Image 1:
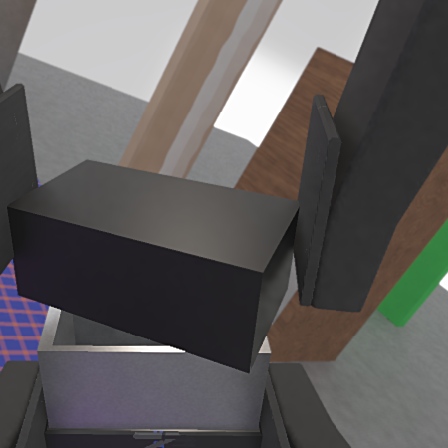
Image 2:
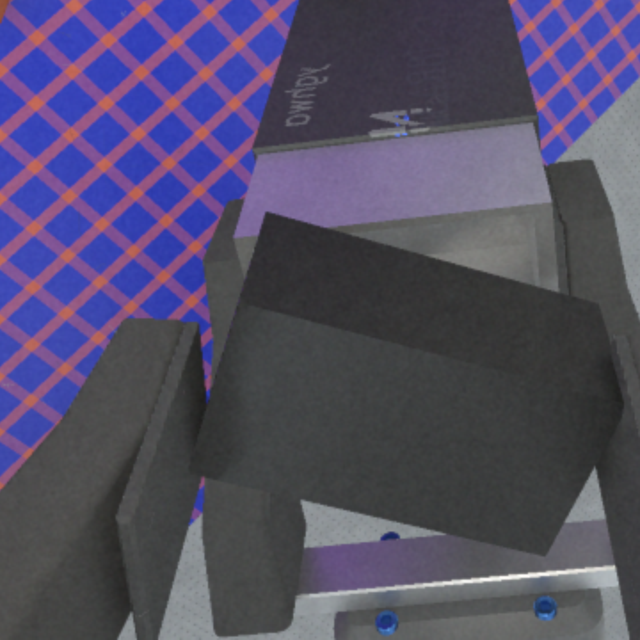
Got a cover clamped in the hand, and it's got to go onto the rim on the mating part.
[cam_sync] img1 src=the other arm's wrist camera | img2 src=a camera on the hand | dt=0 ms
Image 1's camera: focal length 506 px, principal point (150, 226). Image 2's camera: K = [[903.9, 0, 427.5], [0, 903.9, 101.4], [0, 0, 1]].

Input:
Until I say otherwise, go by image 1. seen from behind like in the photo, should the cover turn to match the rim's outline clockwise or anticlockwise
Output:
anticlockwise
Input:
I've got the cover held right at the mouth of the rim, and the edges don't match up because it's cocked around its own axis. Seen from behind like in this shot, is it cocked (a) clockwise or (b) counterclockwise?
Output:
a
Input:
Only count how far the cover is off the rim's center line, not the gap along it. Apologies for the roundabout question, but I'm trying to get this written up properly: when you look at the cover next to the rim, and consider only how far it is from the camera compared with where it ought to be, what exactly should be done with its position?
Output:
Move it farther from the camera
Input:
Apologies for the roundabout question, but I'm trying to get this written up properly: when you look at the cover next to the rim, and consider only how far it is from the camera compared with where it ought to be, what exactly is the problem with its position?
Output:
It's too close to the camera
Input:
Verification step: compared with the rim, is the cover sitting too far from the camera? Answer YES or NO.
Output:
NO
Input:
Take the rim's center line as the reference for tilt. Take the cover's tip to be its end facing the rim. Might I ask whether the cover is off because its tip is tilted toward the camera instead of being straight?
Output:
Yes
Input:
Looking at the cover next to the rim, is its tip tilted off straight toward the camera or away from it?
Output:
Its tip is tilted off toward the camera.
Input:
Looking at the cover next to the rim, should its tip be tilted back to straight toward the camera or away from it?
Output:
Its tip should be tilted back away from the camera.
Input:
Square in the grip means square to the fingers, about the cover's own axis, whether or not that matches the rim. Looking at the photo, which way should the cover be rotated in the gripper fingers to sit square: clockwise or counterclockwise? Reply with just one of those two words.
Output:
counterclockwise
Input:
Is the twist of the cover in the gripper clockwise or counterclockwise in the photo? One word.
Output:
clockwise
